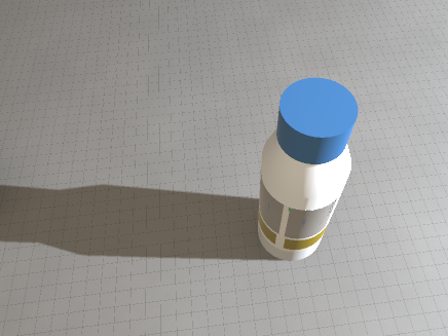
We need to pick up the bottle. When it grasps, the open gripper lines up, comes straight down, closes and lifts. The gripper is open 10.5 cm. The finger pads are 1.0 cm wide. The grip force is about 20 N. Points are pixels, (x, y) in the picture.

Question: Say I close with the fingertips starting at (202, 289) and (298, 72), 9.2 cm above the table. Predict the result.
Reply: A finger catches its edge, and pushes it aside.
